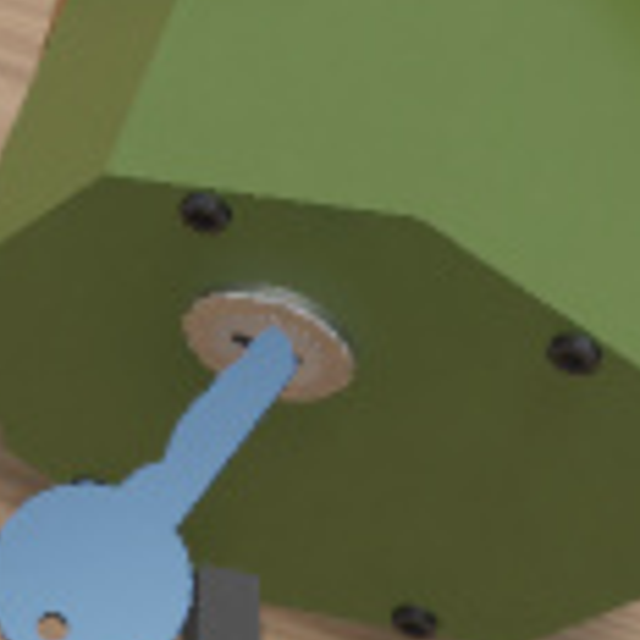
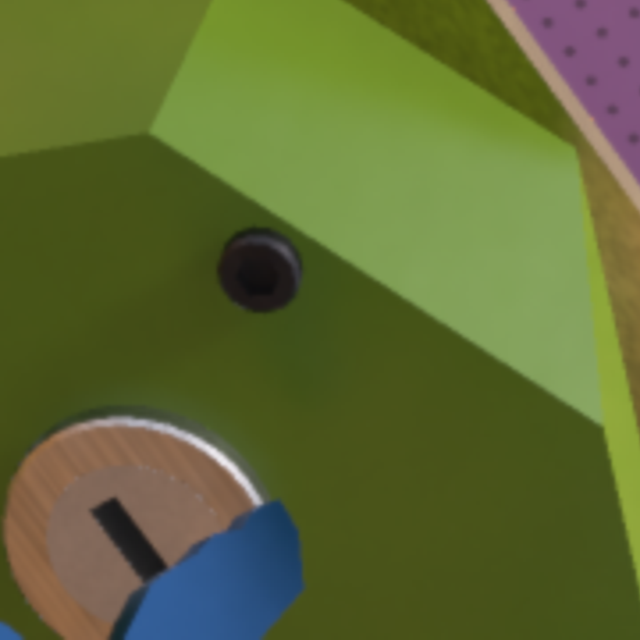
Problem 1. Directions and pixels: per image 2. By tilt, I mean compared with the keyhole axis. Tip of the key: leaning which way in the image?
Right
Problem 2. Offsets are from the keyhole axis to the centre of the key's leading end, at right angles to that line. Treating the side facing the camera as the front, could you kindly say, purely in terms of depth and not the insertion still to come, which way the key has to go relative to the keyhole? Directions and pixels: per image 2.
Toward the back
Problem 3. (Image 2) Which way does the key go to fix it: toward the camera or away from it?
Away from the camera, 10.9 mm.
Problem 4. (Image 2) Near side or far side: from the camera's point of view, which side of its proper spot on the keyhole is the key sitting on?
Near side
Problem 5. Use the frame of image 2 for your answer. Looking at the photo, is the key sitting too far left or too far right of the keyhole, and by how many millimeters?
Too far right, 9.8 mm
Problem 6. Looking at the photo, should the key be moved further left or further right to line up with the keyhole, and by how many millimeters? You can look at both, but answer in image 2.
Further left, 9.8 mm
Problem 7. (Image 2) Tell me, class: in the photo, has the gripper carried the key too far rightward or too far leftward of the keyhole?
It has carried it too far rightward.
